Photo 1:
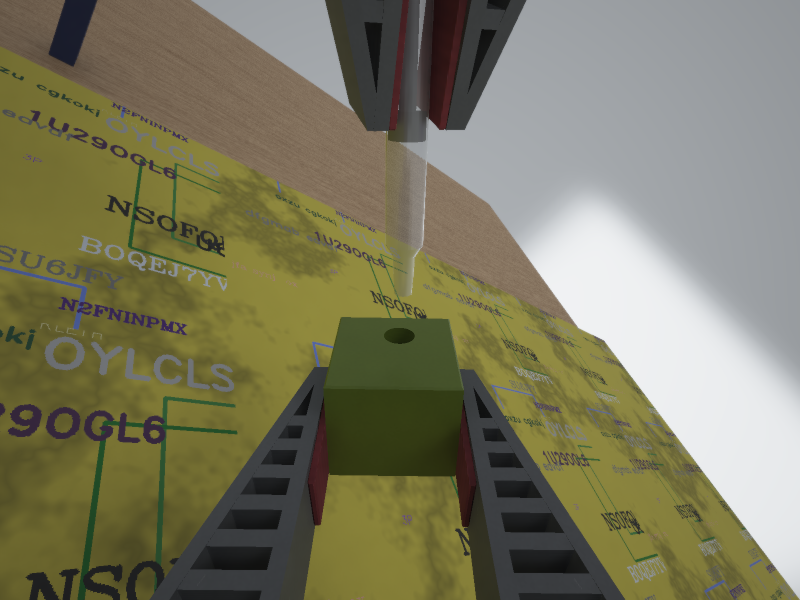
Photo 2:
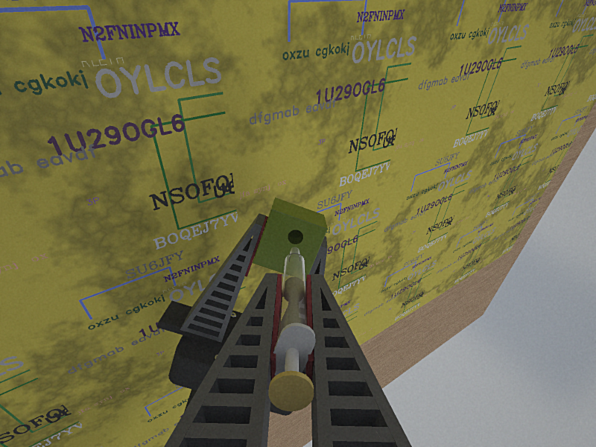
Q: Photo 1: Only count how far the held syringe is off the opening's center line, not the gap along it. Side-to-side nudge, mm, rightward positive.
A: -1 mm
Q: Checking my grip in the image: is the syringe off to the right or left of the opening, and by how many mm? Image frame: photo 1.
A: Right, 1 mm
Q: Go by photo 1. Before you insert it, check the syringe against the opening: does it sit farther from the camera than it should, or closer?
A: Closer
